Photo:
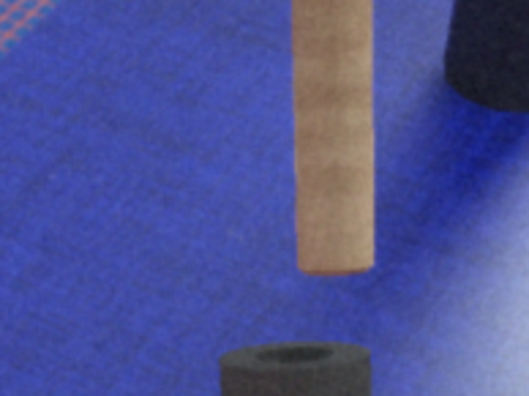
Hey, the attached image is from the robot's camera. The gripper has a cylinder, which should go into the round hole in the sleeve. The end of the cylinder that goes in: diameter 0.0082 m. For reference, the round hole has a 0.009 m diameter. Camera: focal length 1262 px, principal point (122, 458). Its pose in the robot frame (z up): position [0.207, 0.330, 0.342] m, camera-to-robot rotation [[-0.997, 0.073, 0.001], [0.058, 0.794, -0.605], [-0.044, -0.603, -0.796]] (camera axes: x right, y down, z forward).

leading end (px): (335, 271)
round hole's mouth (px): (294, 354)
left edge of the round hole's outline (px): (254, 356)
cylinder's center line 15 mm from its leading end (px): (333, 129)
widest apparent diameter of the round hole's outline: 81 px
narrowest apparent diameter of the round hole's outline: 15 px
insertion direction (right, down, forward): [0.07, 0.96, 0.26]
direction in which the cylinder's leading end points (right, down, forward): [0.06, 0.96, 0.27]
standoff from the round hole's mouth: 9 mm
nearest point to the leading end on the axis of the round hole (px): (291, 273)
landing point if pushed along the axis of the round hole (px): (337, 353)
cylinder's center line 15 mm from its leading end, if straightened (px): (331, 129)

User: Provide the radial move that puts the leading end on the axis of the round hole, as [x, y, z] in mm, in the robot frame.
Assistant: [4.6, -1.1, -0.8]
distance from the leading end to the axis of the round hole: 5 mm
